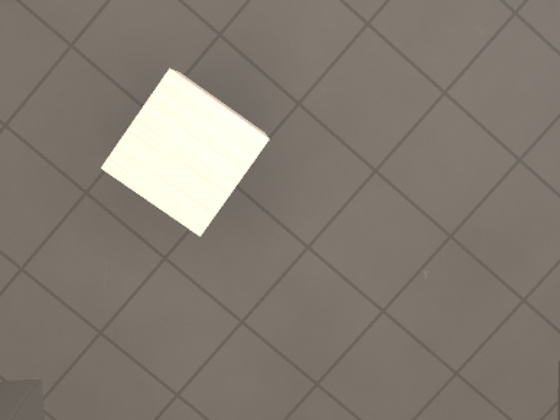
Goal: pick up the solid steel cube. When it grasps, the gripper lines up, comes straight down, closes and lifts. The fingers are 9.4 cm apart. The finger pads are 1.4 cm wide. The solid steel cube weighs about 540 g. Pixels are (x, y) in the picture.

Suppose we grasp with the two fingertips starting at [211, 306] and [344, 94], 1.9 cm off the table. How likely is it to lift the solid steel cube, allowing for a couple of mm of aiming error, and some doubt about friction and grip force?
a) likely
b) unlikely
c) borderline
b
